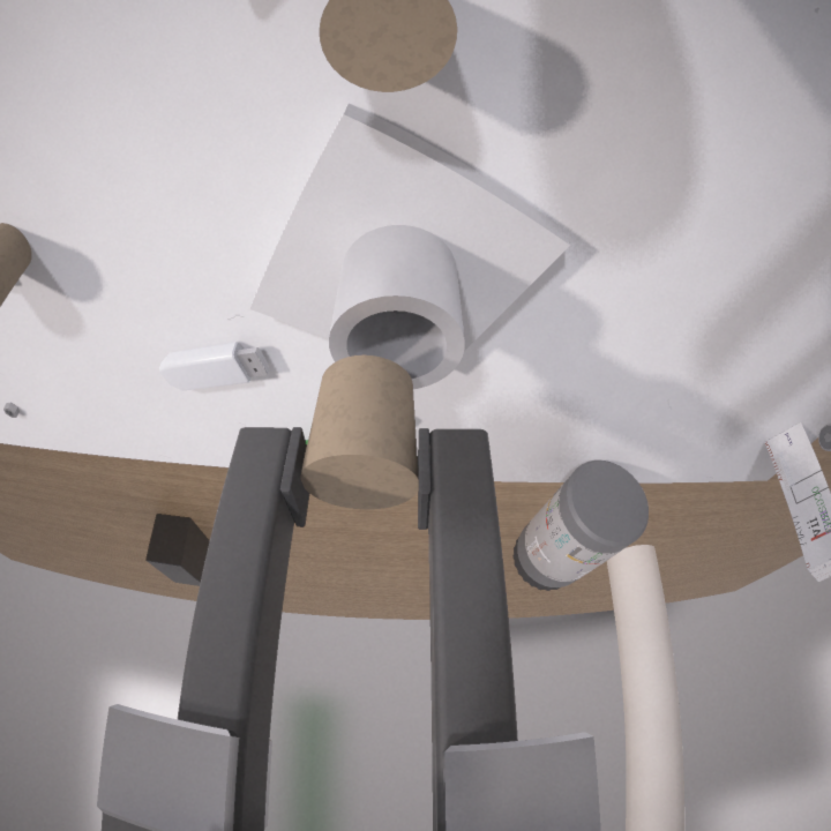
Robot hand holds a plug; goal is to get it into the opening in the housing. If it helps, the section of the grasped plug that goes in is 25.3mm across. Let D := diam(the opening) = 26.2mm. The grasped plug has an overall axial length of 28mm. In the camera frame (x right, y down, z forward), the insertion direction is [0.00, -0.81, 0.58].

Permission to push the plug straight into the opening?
No. Shift the plug 7.0 mm right and 6.3 mm to the near side. Then push it straight in.
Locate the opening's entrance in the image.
(396,348)
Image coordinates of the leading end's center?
(367,386)
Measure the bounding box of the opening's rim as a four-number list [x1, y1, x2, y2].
[346, 311, 446, 380]
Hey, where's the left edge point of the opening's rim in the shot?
(346,345)
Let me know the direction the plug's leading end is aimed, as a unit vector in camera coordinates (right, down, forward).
[0.00, -0.81, 0.59]
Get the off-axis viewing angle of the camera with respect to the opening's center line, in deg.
46°
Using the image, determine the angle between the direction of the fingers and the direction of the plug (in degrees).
5°
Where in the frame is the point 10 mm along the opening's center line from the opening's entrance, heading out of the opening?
(395,377)
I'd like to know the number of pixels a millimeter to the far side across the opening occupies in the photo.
2.7
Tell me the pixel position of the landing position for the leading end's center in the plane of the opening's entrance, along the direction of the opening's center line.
(369,362)
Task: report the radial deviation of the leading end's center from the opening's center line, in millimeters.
9.4 mm
